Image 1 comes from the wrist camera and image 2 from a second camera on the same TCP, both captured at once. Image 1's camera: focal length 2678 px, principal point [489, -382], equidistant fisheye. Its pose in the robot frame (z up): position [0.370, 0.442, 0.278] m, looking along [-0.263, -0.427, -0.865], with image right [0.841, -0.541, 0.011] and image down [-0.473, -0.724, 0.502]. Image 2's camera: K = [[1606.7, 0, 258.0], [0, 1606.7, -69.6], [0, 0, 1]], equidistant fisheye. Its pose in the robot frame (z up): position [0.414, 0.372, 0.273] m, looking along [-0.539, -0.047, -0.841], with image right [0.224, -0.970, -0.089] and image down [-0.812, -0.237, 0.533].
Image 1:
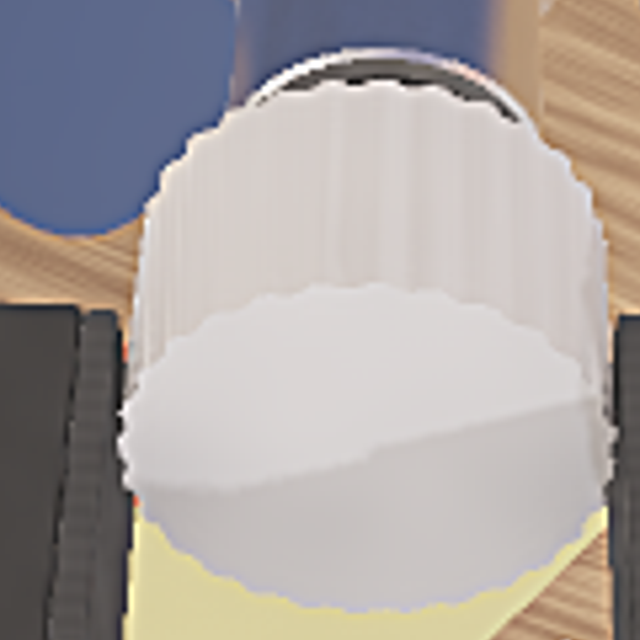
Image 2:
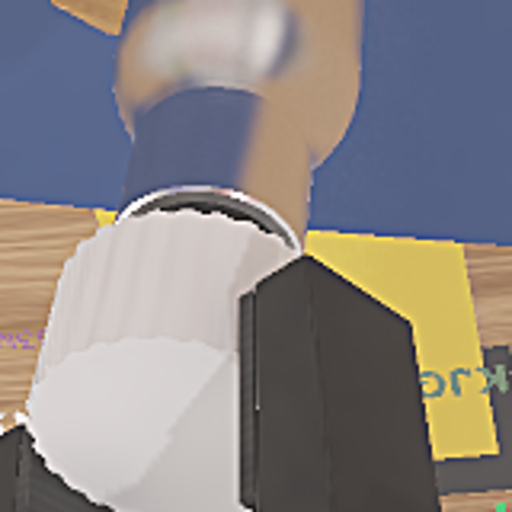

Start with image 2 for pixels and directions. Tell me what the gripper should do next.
It's lined up and straight, so guide it straight on.
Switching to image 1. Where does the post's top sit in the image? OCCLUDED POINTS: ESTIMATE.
[383, 177]
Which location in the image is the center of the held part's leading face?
[373, 254]
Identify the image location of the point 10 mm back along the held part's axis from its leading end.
[368, 393]
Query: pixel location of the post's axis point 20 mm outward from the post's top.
[376, 452]
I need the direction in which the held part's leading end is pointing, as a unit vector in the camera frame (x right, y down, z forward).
[-0.01, -0.50, 0.87]
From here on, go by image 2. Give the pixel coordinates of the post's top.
[205, 261]
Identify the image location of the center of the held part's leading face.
[194, 311]
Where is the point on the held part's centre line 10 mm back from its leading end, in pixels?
[180, 397]
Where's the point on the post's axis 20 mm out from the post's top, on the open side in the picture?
[177, 432]
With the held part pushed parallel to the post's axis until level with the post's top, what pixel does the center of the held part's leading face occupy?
[202, 264]
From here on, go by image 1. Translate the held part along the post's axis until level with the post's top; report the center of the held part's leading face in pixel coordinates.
[375, 178]
